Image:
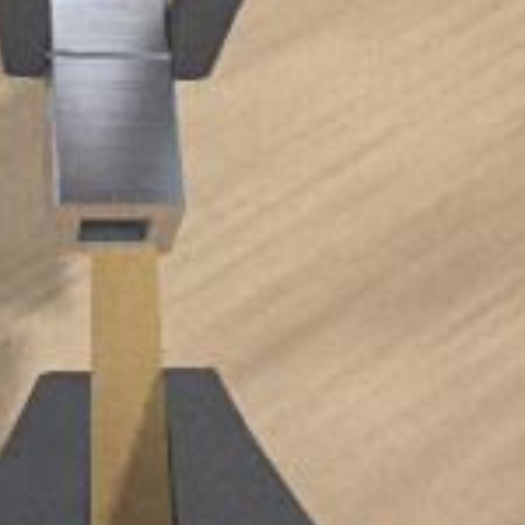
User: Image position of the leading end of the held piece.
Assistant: (124, 262)
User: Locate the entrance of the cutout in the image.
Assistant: (113, 230)
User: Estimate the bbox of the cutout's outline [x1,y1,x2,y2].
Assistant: [76, 218, 152, 241]
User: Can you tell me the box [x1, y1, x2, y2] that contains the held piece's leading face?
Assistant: [91, 245, 156, 279]
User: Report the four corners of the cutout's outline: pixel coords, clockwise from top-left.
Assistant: (81, 218), (152, 219), (144, 241), (76, 241)
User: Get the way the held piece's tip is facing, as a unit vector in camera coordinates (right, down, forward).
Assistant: [-0.05, -0.65, 0.76]
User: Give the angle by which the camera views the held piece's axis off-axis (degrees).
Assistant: 42
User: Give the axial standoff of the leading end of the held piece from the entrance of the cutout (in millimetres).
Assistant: 7.0
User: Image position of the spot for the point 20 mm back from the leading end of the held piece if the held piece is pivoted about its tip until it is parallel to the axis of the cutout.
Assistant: (133, 416)
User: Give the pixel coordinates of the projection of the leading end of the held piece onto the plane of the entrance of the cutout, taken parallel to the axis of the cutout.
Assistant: (121, 213)
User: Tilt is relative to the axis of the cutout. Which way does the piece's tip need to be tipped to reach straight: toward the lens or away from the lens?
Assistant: Toward the lens, by 22°.
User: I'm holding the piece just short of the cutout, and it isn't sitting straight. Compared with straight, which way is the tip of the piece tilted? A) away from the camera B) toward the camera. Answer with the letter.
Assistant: A
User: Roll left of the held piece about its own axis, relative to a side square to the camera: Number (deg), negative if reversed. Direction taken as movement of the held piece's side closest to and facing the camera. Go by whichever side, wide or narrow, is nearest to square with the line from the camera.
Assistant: 0
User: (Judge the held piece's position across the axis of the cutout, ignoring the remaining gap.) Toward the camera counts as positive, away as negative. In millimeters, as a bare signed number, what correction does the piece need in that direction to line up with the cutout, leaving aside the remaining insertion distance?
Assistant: -4.8
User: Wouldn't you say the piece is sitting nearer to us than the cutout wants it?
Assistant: Yes
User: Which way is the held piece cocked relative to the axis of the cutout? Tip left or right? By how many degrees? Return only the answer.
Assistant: 1° right
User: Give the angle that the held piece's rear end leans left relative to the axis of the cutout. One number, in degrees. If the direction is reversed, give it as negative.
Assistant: 1
